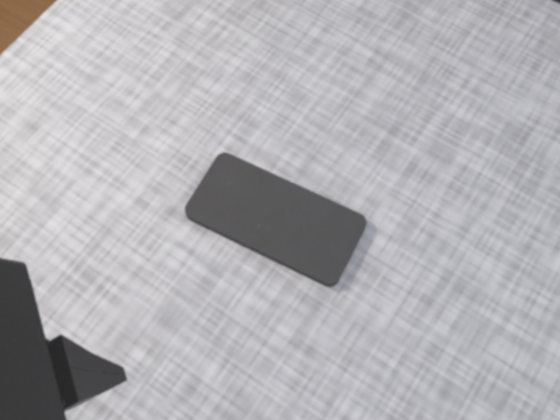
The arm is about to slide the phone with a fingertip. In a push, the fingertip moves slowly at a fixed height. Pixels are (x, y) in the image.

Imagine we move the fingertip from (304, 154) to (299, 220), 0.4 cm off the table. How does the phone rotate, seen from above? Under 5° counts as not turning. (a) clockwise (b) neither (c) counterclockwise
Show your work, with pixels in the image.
In the image, it goes mostly down.
The center of mass is at (275, 217).
The push's line passes right of the center of mass.
Pushing down, right of the center of mass, turns it clockwise.
Answer: a
